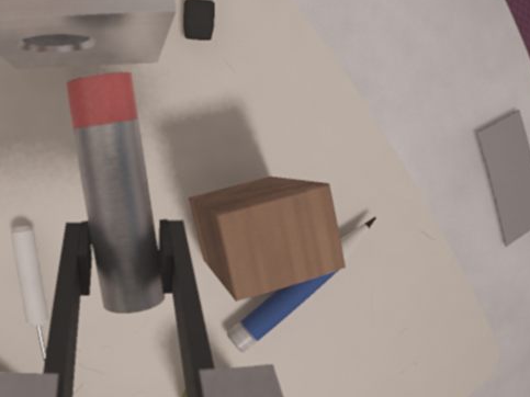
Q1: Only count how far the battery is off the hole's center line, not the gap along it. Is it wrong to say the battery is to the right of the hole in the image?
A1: No
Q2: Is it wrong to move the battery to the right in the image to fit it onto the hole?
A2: Yes
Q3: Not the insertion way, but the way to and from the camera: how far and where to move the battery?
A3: 3.5 mm closer to the camera
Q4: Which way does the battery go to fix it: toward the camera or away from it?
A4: Toward the camera, 3.5 mm.
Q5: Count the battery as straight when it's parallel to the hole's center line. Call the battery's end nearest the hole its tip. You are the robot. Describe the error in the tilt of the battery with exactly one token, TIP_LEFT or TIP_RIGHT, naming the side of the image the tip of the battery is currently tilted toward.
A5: TIP_LEFT
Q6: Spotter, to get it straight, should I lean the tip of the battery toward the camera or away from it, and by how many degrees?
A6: Away from the camera, 4°
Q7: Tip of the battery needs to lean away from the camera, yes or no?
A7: Yes
